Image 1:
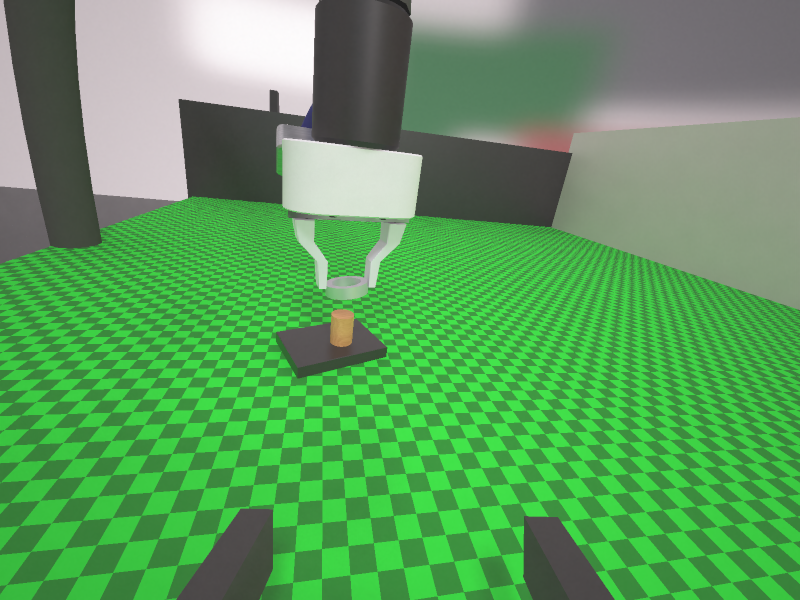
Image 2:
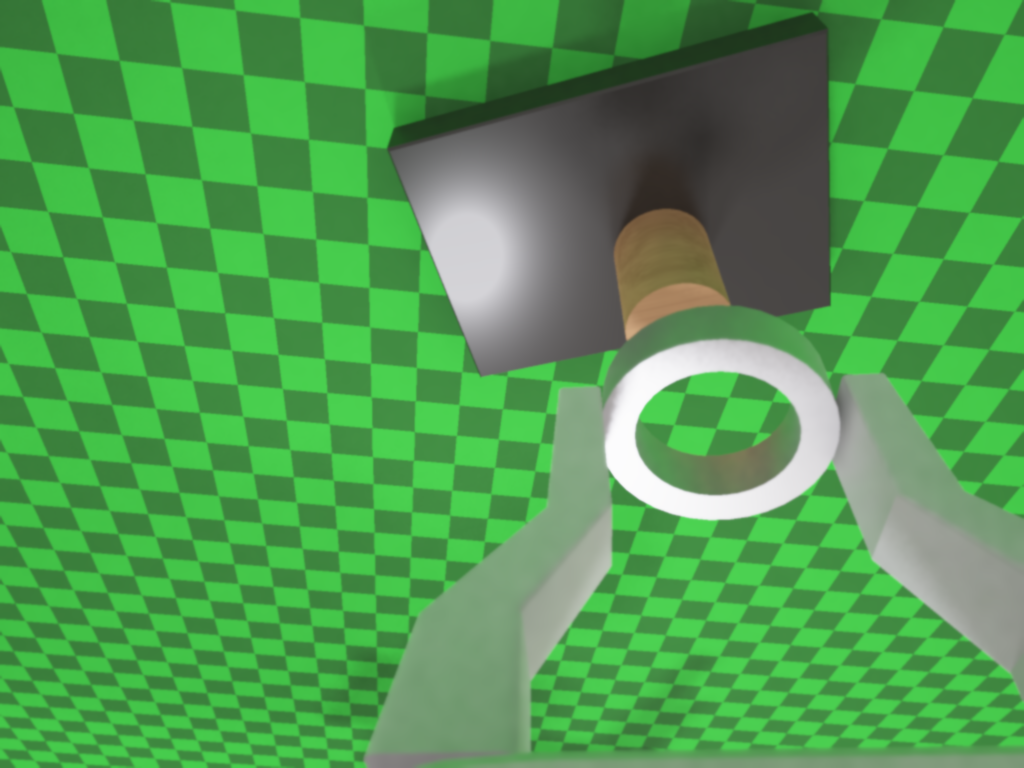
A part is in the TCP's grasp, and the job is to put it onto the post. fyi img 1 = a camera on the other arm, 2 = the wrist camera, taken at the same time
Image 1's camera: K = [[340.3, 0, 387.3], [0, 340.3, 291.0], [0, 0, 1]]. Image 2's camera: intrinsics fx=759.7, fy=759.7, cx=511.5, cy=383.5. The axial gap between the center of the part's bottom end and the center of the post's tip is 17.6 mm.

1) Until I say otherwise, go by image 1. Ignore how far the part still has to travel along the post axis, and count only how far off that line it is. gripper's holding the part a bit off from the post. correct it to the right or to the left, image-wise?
to the left

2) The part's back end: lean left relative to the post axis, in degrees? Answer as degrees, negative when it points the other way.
8

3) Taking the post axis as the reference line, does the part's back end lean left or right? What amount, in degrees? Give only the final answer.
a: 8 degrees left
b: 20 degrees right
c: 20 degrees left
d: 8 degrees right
a

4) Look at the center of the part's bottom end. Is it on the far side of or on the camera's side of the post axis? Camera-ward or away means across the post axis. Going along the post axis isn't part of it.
far side

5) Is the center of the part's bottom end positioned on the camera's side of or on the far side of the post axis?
far side

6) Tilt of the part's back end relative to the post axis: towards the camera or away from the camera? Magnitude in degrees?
away, 3 degrees

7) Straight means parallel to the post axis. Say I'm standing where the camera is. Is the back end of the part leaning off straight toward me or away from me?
Away

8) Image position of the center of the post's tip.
(342, 314)

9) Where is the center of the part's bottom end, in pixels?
(347, 293)

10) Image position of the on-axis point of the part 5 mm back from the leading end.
(346, 286)

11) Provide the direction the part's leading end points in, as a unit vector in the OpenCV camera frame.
[0.04, 0.95, 0.32]

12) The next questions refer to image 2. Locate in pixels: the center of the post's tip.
(679, 328)

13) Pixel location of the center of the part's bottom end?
(711, 398)

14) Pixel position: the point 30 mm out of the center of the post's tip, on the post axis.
(711, 461)

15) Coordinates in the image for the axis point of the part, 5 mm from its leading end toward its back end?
(714, 419)

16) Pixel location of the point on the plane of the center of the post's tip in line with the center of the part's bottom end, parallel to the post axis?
(692, 326)

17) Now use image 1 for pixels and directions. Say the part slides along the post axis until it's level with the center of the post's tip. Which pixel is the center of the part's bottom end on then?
(345, 313)

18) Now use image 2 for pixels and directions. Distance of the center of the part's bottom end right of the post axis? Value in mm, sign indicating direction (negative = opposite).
2.2
